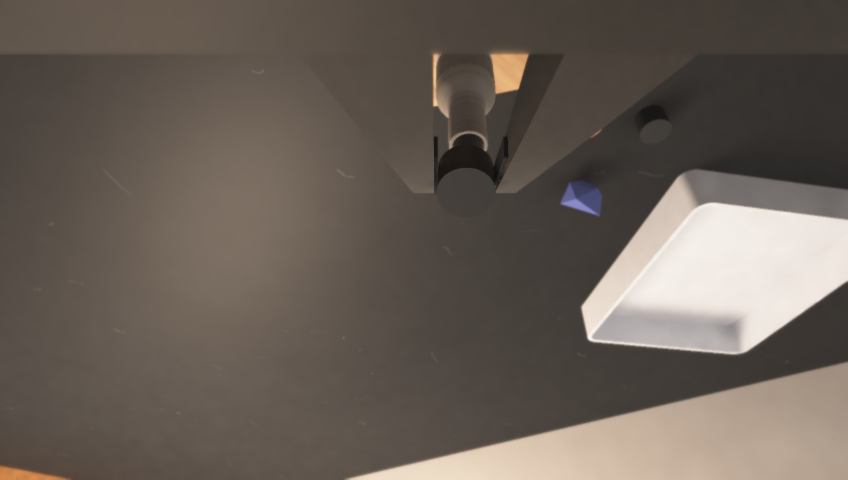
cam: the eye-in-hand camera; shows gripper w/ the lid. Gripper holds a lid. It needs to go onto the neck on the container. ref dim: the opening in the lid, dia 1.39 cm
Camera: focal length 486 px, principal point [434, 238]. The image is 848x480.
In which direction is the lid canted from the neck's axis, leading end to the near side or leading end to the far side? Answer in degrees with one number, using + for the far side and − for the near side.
11
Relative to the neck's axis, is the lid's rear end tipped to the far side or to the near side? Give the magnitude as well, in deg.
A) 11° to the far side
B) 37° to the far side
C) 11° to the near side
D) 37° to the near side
C
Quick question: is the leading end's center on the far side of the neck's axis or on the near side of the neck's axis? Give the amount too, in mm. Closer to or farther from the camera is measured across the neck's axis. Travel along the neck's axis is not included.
near side, 3.2 mm
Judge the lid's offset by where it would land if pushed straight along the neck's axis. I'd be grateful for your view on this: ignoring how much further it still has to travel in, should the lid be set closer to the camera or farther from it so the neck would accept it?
farther
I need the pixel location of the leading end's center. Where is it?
[465, 168]
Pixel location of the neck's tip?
[468, 146]
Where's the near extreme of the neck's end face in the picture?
[467, 130]
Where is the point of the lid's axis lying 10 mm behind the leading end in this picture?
[465, 187]
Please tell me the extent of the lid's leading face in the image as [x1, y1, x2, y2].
[438, 144, 493, 191]
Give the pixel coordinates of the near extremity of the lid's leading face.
[464, 143]
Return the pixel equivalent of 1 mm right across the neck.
3.1
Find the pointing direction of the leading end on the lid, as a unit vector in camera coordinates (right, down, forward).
[0.04, -0.64, 0.77]
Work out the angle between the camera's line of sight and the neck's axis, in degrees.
40°
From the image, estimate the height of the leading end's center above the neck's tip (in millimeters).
14.0 mm
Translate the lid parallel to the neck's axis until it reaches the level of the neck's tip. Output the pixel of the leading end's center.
[464, 139]
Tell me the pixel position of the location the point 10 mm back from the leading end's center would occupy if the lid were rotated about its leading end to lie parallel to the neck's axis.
[466, 192]
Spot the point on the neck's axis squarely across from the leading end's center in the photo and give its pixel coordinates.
[470, 176]
